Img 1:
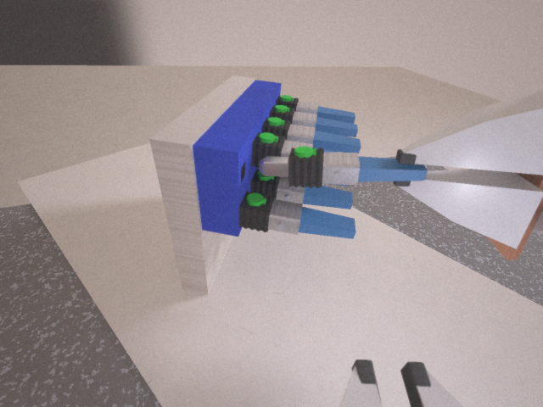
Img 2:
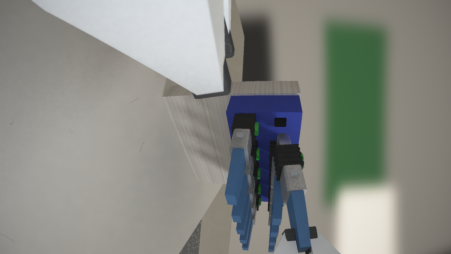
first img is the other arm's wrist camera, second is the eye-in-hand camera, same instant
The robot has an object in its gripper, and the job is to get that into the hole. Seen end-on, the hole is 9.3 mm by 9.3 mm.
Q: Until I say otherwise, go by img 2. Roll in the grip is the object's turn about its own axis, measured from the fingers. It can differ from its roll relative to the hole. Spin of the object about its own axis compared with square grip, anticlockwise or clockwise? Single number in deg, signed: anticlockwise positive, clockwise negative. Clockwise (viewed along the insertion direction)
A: 4
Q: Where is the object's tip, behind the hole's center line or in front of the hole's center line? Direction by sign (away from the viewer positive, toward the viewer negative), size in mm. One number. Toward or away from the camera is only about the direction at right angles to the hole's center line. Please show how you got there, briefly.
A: Img 2: tip at (282, 135), hole at (280, 122)
Img 1: tip at (260, 166), hole at (243, 171)
Let g be the gap along the axis, d the offset away from img 2's camera, and s the offset to the right in img 2
s ≈ 0.9 mm
In img 2 it looks 10.2 mm out along the axis: 0.64 g + 0.77 d = 10.2
In img 1 it looks 8.9 mm out along the axis: 0.98 g + 0.18 d - 0.13 s = 8.9
Solving: g = 8.0 mm, d = 6.6 mm
Answer: 6.6
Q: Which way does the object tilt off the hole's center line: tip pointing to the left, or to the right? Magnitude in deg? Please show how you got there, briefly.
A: Tip at (282, 135)
50 mm back along its center line: (294, 193)
If it were straight, that would be at (281, 194)
The difference has a component of 12.3 px to the right
At about 1.67 px/mm, that's 12.3 / 1.67 = 7.4 mm
Its back end leans asin(7.4 / 50) = 9° that way, so its tip points to the left
Answer: left, 9 deg
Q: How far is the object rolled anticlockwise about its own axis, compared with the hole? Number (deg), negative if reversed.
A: -4
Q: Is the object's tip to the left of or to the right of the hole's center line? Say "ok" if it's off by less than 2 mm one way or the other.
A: ok
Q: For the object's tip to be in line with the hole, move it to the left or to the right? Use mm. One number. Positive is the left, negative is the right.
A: 0.9
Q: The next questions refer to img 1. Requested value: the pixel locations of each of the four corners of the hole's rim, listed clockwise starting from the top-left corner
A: (245, 160), (245, 174), (241, 183), (241, 168)
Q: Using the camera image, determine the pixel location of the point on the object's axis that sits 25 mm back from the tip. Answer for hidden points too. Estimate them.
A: (304, 167)
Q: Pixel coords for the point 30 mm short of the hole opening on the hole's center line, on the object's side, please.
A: (297, 180)
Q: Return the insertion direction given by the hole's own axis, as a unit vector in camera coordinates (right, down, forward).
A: [-0.98, -0.17, 0.10]
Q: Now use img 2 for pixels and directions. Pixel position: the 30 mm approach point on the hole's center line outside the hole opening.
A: (280, 151)
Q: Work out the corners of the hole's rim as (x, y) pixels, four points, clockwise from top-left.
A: (274, 117), (286, 117), (286, 127), (274, 126)
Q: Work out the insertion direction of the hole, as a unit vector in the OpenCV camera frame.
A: [0.19, -0.66, 0.73]
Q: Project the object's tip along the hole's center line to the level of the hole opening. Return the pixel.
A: (281, 128)
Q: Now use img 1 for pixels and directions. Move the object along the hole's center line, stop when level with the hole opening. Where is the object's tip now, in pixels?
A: (246, 163)
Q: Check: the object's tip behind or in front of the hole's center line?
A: behind
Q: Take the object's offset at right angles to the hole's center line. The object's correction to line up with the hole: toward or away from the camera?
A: Toward
